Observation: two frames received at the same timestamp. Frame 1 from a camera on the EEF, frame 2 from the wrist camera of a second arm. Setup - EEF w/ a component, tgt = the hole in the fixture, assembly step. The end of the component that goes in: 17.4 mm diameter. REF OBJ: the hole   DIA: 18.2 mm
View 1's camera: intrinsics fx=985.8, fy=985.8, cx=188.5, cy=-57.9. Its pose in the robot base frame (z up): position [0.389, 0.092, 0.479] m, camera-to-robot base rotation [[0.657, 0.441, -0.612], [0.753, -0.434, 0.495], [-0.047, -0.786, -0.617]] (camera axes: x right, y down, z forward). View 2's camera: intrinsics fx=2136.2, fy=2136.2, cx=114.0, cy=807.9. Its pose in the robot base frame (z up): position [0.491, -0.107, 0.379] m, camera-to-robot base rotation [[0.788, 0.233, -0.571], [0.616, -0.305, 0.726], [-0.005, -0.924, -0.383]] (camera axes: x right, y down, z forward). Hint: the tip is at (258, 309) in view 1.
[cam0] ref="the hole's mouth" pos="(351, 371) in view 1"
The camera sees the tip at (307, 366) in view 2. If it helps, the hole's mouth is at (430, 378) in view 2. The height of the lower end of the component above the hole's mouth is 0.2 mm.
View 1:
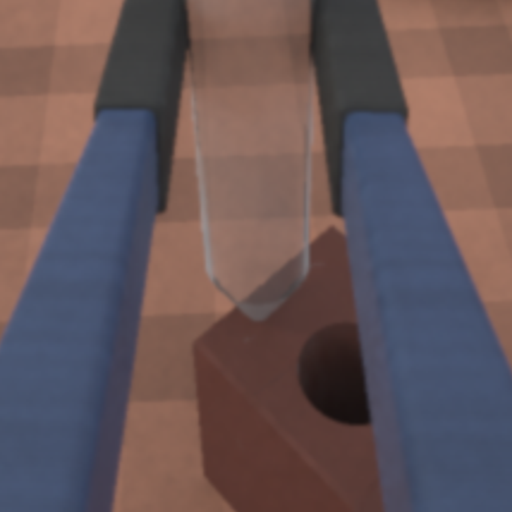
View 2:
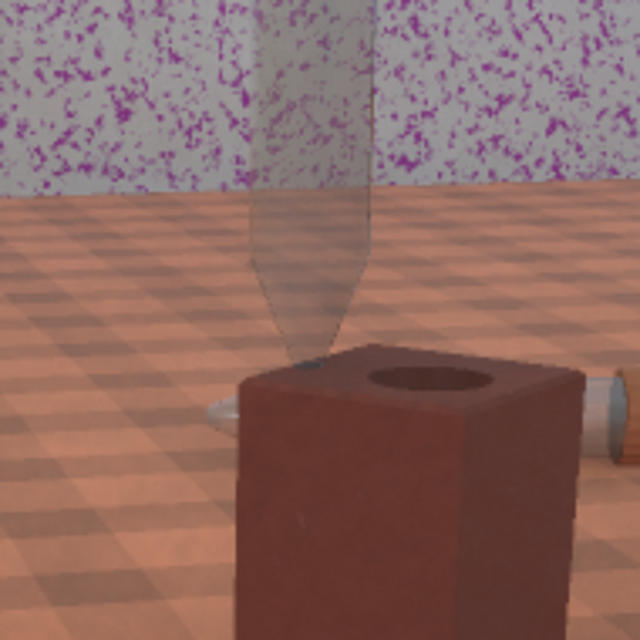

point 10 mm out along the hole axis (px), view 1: (354, 339)
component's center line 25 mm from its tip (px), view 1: (255, 224)
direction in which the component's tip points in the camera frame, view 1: [0.06, 0.79, 0.62]
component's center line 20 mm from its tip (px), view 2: (310, 227)
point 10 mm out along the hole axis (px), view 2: (434, 308)
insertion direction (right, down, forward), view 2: [0.00, 0.92, 0.38]
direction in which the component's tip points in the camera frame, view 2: [0.02, 0.92, 0.39]
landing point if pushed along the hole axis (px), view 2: (307, 367)
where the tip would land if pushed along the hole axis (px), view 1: (258, 310)
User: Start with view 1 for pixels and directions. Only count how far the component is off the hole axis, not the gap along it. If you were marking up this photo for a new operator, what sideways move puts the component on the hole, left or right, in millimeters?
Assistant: Right, 16.4 mm
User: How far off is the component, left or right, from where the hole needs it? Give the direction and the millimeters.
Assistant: 16.4 mm left
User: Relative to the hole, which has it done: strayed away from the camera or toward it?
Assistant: away
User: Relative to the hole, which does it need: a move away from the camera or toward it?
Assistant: toward
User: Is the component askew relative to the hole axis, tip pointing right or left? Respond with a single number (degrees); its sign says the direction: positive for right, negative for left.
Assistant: 1
